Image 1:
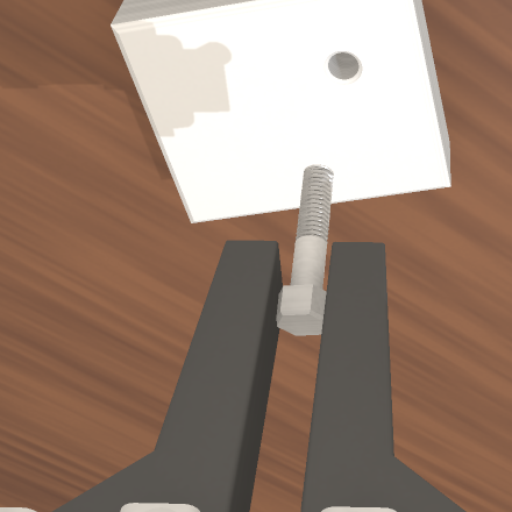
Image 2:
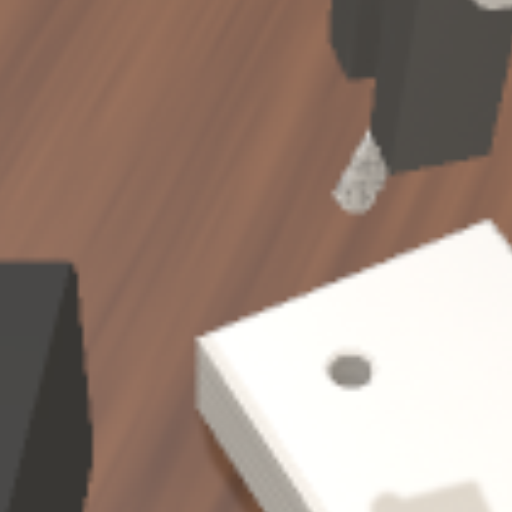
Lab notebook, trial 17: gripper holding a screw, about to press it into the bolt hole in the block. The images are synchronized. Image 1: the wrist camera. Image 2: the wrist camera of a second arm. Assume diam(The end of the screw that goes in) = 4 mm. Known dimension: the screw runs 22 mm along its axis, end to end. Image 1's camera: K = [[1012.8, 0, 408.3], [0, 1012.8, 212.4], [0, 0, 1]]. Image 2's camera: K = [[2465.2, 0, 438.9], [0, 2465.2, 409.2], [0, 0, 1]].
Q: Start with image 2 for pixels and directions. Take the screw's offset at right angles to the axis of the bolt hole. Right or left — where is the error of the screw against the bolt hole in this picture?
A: Left
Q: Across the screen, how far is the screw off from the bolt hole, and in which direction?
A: 1 mm to the left
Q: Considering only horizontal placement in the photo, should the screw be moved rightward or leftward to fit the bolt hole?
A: It should be moved rightward.
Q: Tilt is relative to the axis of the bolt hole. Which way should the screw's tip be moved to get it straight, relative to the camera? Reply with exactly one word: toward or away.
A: away
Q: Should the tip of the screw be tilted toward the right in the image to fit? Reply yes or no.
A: yes
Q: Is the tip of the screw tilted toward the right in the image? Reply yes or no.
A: no
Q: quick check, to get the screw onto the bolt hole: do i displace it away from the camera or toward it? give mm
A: away from the camera, 1 mm
